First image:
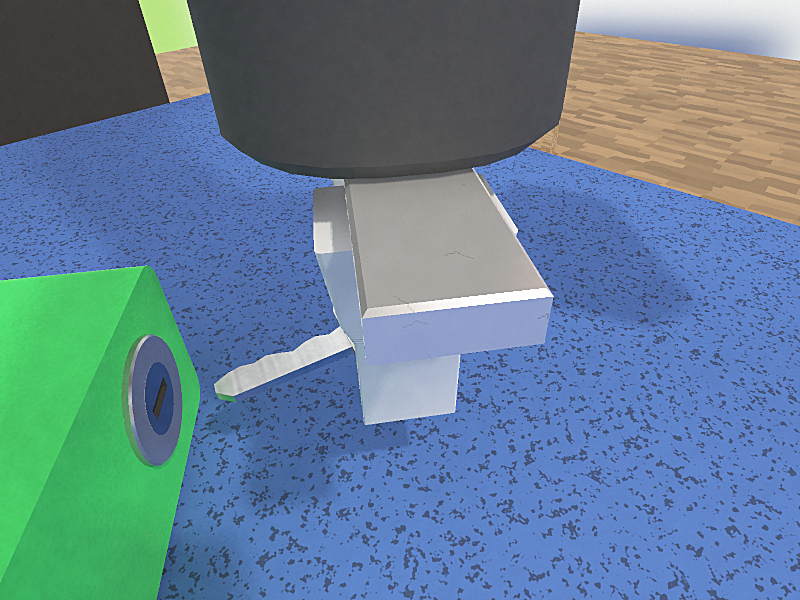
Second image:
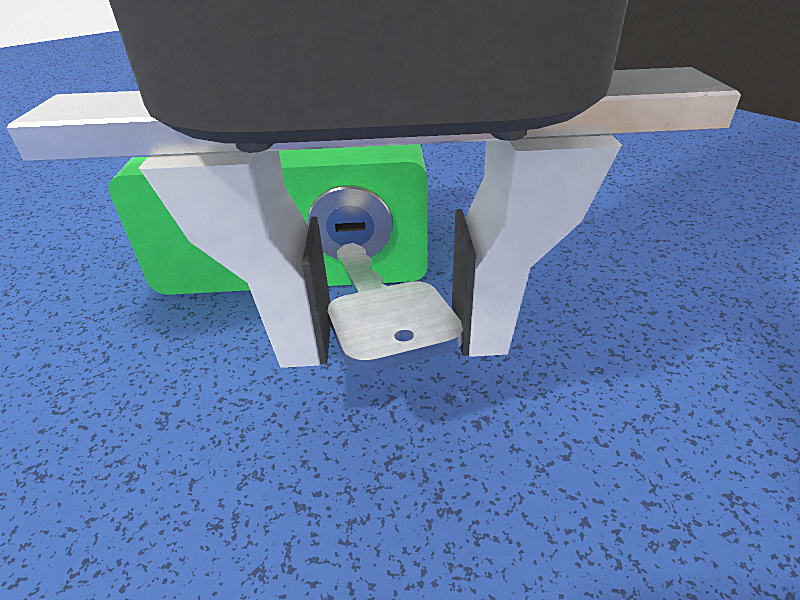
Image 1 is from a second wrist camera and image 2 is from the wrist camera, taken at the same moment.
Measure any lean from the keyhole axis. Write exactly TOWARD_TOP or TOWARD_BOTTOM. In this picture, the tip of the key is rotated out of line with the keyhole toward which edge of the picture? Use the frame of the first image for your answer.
TOWARD_BOTTOM
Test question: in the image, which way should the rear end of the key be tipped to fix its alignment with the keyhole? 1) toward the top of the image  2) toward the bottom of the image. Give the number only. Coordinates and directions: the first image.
2
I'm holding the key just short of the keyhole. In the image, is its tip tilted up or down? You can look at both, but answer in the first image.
Down
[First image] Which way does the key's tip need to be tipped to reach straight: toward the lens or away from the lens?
Away from the lens, by 6°.
